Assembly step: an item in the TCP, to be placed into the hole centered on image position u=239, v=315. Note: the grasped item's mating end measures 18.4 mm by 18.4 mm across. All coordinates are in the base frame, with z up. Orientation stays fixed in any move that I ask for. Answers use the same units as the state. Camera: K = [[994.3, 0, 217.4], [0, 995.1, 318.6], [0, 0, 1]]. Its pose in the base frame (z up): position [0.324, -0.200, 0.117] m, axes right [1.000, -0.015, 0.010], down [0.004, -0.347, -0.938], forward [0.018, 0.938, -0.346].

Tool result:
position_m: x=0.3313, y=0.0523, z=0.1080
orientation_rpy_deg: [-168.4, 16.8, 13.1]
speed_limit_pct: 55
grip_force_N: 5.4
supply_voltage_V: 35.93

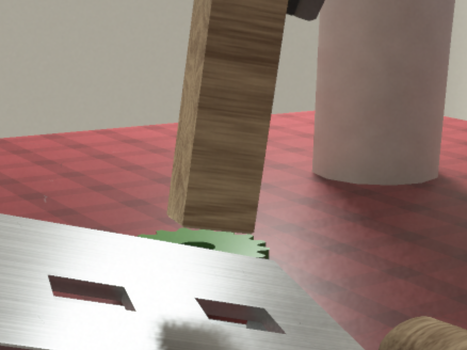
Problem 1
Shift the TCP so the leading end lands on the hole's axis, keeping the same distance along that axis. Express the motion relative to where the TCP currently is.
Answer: x=0.0115, y=-0.0128, z=-0.0019

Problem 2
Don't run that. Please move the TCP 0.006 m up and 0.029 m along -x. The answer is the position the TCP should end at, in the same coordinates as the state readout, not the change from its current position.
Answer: x=0.3023, y=0.0523, z=0.1140
